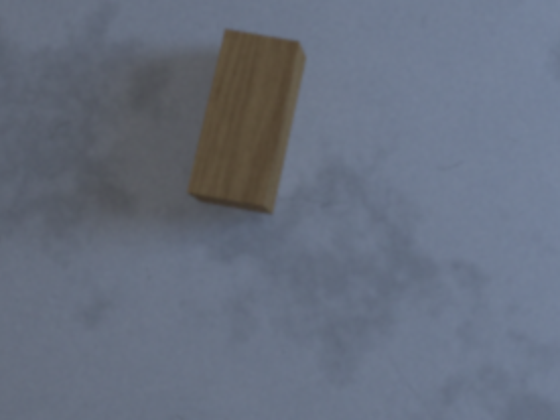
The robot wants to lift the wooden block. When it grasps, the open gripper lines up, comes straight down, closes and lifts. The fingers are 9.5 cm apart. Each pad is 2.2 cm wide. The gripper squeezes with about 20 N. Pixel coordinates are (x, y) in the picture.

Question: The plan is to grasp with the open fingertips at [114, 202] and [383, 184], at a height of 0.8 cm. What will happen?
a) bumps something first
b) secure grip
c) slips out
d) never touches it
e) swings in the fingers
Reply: b
